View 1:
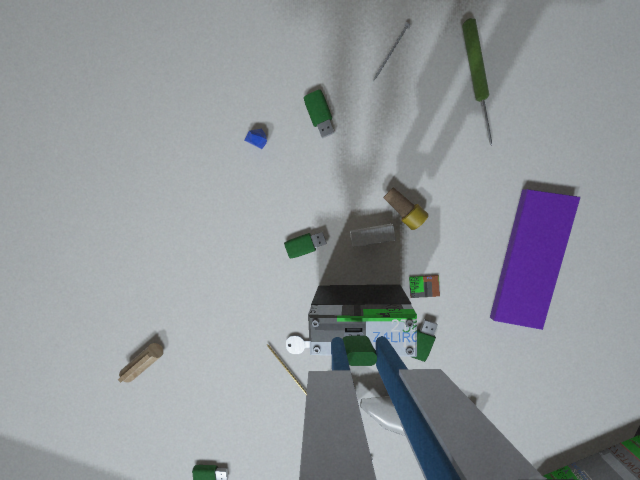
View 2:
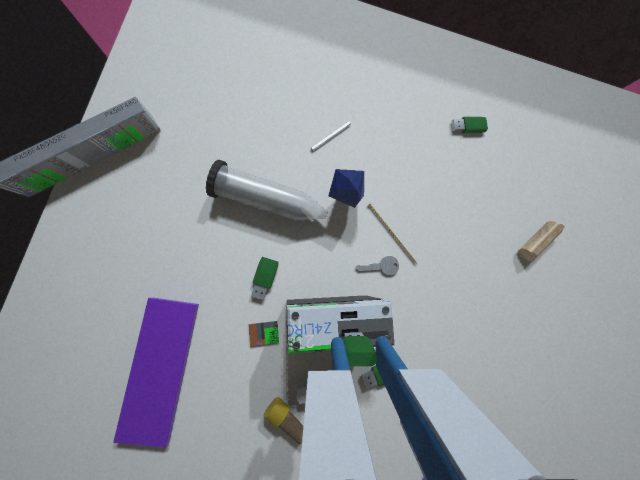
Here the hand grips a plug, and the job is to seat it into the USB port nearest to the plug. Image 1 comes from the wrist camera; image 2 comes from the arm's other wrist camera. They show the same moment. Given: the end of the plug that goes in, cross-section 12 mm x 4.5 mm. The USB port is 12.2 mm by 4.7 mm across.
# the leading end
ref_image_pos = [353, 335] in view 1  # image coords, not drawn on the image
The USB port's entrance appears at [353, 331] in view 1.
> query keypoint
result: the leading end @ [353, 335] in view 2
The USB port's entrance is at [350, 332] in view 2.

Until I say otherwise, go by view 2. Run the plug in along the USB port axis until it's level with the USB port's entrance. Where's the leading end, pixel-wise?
[350, 333]
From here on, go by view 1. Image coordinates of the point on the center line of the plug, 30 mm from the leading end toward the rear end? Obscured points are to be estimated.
[359, 353]
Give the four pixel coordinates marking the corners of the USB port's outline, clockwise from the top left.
[345, 327], [362, 327], [362, 334], [345, 334]
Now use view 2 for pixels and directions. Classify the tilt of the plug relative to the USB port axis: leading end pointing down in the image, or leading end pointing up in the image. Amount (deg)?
up, 8 degrees
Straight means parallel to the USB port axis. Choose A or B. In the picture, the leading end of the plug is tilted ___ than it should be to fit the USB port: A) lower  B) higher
B
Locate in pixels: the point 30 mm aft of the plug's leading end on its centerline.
[359, 353]
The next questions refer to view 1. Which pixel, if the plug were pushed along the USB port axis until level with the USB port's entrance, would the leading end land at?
[353, 330]
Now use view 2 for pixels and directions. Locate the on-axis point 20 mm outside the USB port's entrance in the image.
[356, 338]
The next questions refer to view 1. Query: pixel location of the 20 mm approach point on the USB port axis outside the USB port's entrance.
[354, 345]
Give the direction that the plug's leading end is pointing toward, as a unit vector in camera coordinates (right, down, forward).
[0.00, 0.00, 1.00]
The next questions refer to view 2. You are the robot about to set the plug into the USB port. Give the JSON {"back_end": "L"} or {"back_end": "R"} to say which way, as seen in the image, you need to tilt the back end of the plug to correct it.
{"back_end": "R"}
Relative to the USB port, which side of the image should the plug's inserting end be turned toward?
Left
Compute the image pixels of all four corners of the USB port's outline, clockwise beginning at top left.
[341, 329], [358, 328], [358, 335], [341, 336]
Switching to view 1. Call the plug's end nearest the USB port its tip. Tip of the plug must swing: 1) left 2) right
2
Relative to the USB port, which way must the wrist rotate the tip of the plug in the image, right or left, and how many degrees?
Right, 7 degrees
